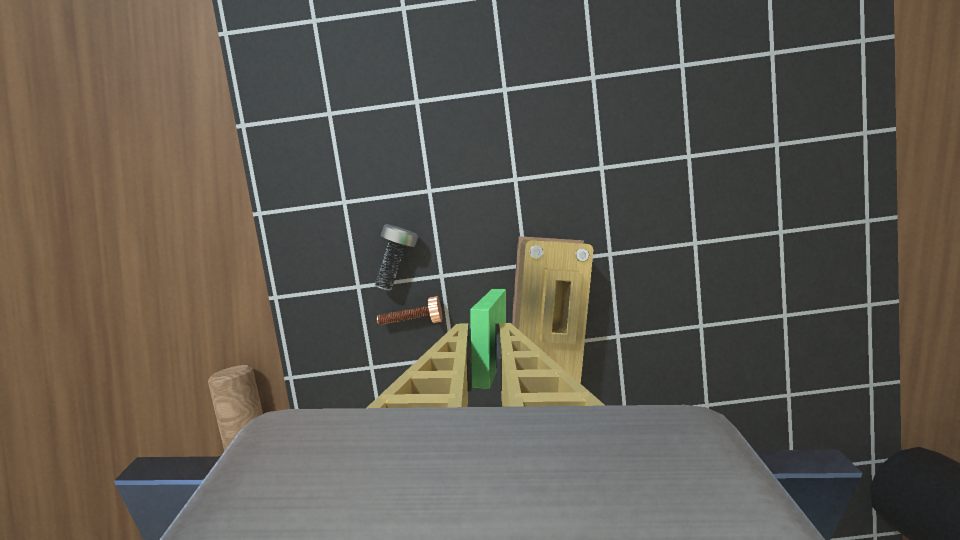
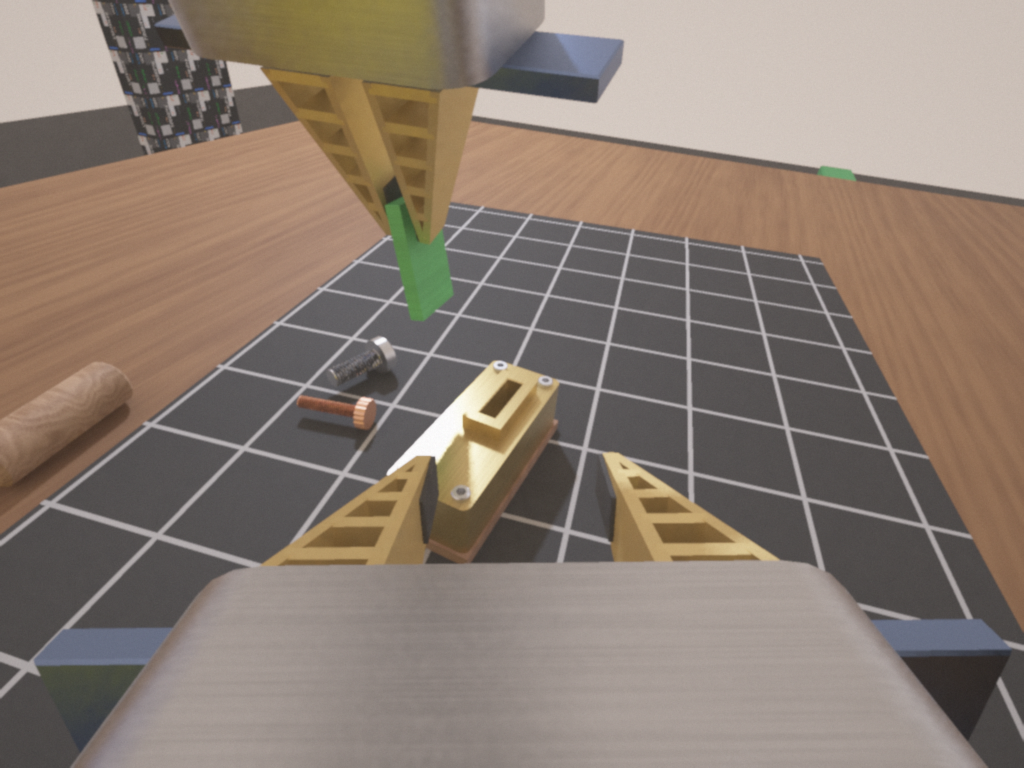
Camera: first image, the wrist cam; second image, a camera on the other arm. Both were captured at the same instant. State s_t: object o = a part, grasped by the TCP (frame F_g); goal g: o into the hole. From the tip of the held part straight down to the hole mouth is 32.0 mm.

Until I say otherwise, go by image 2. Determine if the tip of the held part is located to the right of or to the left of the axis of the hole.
Left
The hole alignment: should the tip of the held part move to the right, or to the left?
Right
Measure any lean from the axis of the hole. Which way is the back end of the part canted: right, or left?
It's canted left.
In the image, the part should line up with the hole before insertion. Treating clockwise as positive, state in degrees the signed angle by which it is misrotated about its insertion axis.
-4°
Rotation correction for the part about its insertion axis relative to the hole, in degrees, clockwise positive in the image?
+4
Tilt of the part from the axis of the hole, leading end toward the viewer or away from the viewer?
Toward
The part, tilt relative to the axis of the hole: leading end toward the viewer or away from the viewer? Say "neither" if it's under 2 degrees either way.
Toward
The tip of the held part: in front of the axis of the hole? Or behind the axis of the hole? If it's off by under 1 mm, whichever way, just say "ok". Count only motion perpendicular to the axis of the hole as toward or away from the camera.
Behind
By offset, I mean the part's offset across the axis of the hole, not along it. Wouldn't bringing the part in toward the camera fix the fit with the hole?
Yes
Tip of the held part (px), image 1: [499, 318]
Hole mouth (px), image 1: [561, 307]
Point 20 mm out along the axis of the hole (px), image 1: [570, 316]
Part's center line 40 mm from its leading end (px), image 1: [481, 347]
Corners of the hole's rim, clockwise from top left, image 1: [556, 280], [571, 281], [566, 333], [552, 332]
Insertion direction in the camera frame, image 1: [0.00, -0.11, 0.99]
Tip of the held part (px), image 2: [433, 307]
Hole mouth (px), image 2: [501, 397]
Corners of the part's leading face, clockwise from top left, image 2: [411, 320], [441, 294], [453, 295], [423, 321]
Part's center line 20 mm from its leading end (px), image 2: [423, 257]
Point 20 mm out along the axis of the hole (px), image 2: [504, 356]
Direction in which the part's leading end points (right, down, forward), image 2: [0.10, 0.84, 0.54]
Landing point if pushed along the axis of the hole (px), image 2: [435, 373]
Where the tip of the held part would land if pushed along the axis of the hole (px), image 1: [496, 303]
